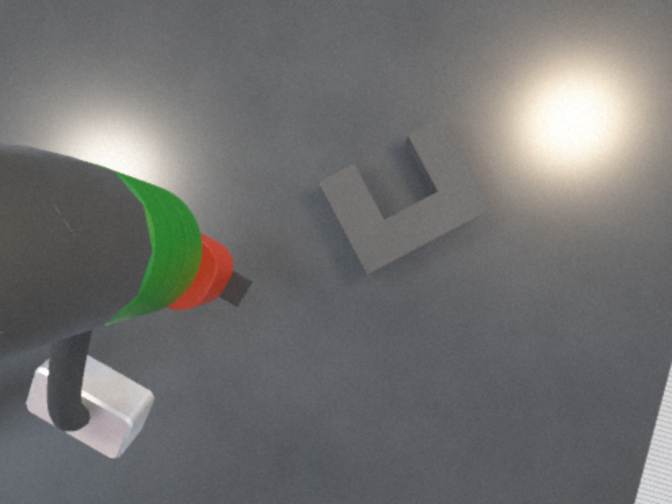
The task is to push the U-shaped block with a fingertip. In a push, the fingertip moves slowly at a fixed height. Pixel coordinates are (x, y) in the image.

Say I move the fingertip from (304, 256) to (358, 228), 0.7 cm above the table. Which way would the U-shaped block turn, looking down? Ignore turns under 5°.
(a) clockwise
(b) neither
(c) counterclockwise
b

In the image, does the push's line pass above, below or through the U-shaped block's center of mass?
Through it

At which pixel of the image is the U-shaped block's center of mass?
(407, 203)
